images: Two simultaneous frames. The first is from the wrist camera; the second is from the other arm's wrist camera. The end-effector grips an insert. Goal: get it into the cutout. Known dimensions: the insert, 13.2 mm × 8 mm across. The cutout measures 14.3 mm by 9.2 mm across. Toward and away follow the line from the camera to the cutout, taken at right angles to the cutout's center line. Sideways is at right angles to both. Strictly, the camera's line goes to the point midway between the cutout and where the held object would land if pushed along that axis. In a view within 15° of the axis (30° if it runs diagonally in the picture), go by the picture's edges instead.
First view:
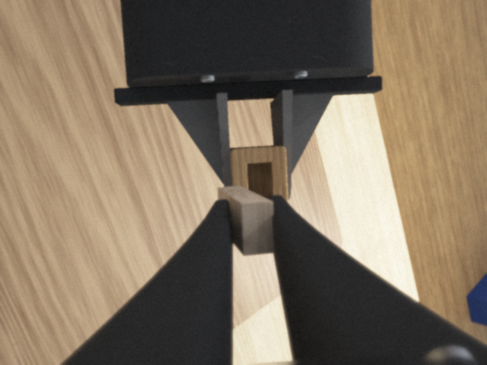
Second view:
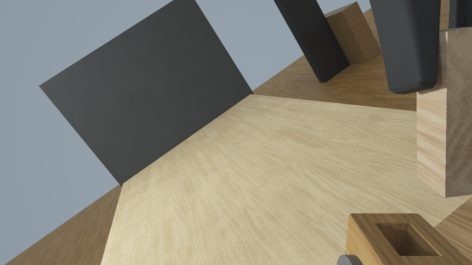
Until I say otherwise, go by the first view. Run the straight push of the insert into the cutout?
No. Tilt the insert's back end 8° left, pivoting on its tip. Shift the insert 12 mm right and 7 mm up in the image. Then push it straight in.
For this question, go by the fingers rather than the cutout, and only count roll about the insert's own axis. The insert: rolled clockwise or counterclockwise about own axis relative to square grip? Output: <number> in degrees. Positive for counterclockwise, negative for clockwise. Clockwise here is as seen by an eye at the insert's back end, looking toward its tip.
-3
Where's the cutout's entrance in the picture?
(260, 182)
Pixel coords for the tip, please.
(229, 205)
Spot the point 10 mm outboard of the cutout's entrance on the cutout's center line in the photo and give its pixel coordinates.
(263, 185)
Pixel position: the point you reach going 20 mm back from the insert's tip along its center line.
(242, 216)
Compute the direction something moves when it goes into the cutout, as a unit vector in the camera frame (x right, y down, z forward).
[-0.07, -0.10, 0.99]
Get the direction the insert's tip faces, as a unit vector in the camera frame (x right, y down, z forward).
[-0.22, -0.09, 0.97]
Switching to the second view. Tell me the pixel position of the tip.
(446, 184)
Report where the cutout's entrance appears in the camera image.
(404, 237)
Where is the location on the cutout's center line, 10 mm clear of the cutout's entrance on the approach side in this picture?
(410, 200)
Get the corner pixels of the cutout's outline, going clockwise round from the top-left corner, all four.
(374, 222), (408, 222), (440, 255), (400, 255)
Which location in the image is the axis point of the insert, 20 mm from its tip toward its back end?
(447, 108)
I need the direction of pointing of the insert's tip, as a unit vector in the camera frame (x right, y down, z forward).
[0.15, 0.96, 0.25]
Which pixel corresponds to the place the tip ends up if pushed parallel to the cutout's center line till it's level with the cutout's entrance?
(439, 224)
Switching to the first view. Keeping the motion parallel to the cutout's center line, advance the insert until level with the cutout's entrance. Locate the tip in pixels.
(228, 200)
